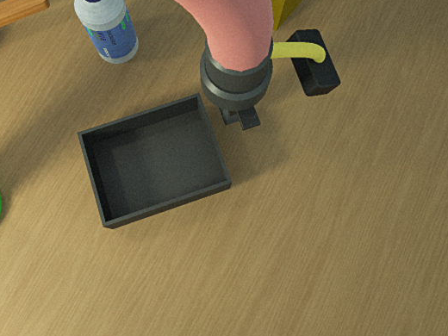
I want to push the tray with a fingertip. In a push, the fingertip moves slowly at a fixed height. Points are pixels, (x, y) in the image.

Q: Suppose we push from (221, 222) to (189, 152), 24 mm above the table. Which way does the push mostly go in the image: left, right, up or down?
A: up

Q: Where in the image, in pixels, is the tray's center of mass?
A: (156, 162)

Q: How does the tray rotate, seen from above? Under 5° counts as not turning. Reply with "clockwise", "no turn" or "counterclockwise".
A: counterclockwise
